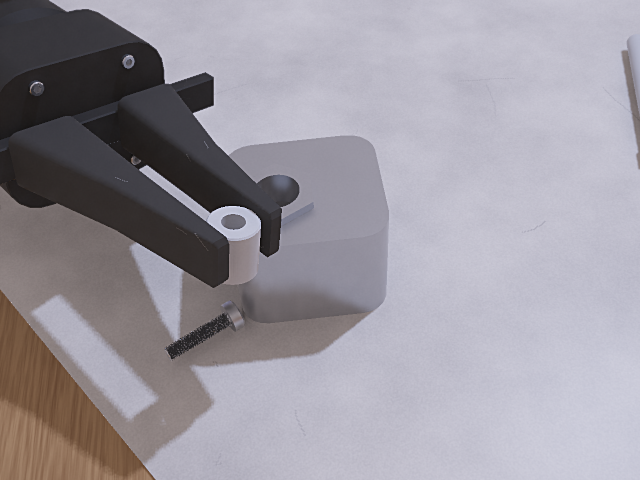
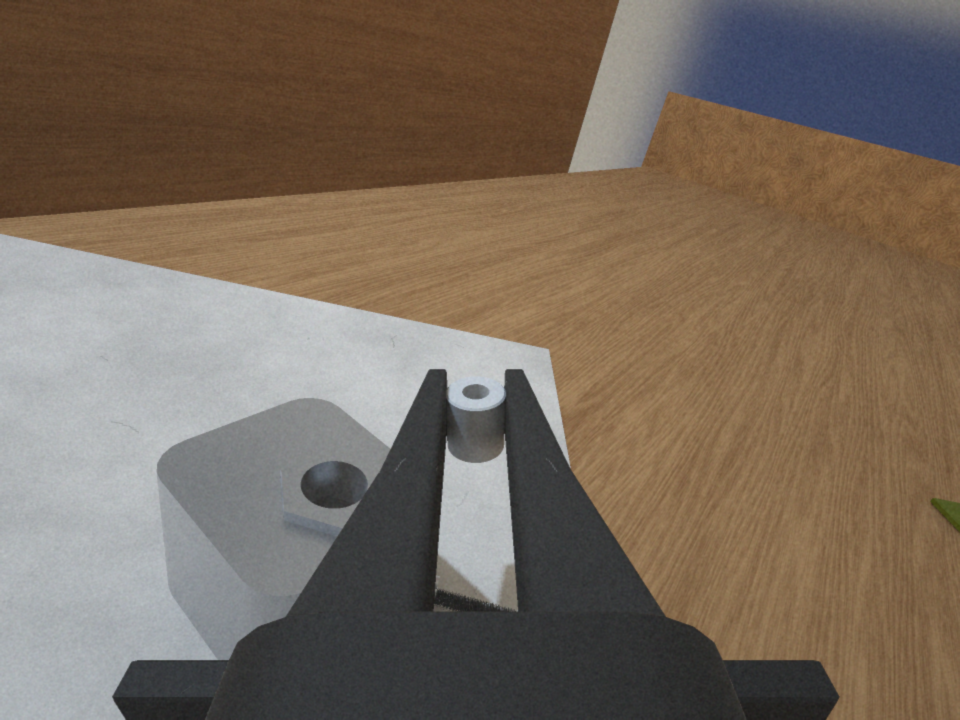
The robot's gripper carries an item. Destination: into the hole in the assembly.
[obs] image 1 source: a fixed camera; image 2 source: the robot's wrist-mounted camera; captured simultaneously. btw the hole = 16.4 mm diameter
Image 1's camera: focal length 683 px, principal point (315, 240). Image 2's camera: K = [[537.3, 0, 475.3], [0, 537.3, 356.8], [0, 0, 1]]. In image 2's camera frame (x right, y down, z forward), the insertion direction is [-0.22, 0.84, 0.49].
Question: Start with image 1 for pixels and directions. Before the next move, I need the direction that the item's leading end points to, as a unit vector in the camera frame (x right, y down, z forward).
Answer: [-0.10, 0.76, 0.64]
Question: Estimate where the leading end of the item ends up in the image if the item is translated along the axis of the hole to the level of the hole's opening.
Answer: (234, 277)
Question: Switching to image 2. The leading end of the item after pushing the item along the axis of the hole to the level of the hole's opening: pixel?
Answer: (471, 458)
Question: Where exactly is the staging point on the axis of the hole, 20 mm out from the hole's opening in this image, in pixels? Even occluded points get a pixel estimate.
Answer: (342, 421)
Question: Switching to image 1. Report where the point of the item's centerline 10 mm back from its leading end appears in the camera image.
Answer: (233, 242)
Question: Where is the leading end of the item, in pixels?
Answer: (232, 266)
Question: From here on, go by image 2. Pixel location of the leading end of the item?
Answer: (475, 443)
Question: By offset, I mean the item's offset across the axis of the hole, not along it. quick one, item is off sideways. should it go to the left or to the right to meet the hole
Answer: to the left
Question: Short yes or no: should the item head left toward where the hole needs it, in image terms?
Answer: Yes
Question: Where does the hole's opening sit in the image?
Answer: (334, 483)
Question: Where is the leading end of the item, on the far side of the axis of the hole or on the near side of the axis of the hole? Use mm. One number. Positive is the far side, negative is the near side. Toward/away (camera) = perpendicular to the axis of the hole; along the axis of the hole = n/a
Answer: 19.5
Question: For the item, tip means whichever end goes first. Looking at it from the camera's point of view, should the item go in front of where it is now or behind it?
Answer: front
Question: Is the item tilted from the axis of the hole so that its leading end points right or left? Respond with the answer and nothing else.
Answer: Right
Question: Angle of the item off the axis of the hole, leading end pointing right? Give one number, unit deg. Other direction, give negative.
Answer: 13
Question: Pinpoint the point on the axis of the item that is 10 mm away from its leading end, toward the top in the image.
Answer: (475, 415)
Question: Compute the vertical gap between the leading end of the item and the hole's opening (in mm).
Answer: 5.4
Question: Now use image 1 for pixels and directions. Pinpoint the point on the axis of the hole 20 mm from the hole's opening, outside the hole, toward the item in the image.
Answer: (270, 147)
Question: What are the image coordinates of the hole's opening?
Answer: (276, 190)
